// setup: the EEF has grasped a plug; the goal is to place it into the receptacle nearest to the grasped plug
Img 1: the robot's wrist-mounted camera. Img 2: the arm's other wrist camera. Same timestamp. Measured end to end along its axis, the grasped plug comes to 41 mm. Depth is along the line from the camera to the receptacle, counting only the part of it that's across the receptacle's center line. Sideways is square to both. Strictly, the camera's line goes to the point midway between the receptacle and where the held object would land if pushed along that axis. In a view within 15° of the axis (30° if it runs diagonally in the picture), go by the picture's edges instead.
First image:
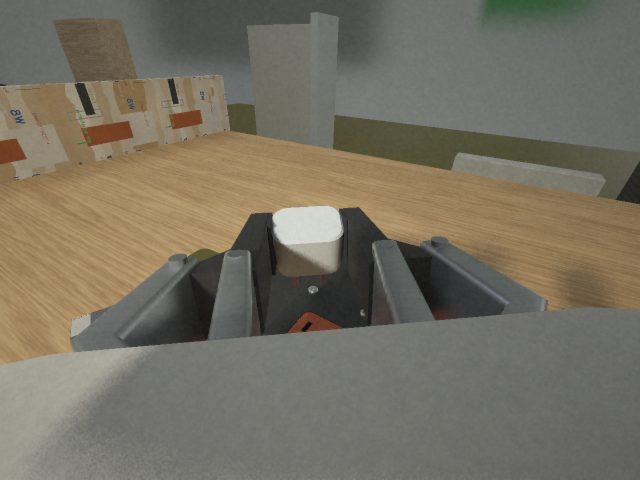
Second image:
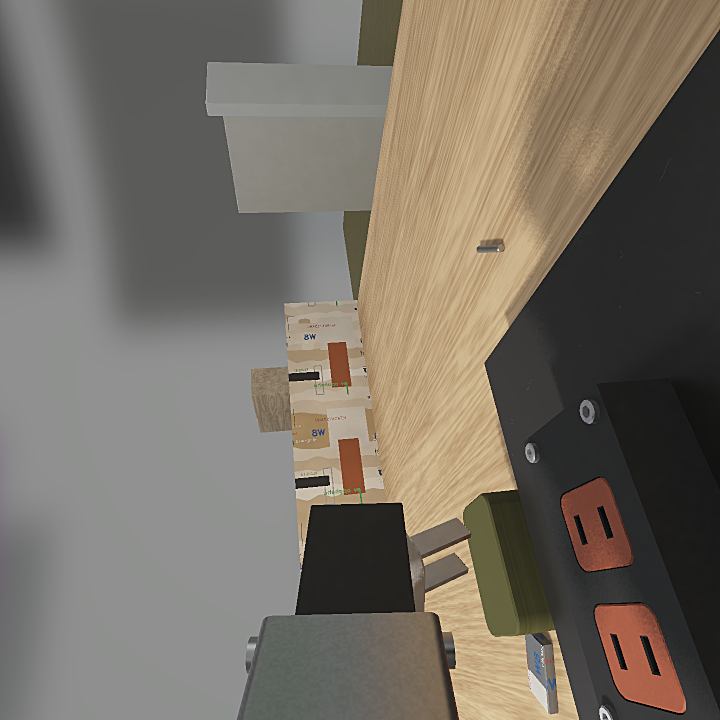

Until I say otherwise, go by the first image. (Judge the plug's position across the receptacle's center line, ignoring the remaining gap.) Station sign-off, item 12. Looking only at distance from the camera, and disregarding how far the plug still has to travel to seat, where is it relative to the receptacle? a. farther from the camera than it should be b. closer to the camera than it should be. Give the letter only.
a
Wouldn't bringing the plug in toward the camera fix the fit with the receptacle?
Yes
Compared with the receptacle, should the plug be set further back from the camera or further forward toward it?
Further forward
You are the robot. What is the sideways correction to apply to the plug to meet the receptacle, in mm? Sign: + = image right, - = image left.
+4.0 mm
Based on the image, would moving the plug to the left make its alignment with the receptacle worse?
Yes
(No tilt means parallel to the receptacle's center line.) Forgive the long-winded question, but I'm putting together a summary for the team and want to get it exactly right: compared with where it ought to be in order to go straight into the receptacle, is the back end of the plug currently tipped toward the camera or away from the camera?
Toward
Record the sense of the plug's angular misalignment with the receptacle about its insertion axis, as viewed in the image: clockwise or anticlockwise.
anticlockwise
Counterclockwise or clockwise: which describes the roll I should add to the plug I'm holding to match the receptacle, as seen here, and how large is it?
Clockwise, 38.0°.
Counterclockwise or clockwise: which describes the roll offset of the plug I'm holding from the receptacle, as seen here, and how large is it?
Counterclockwise, 38.0°.
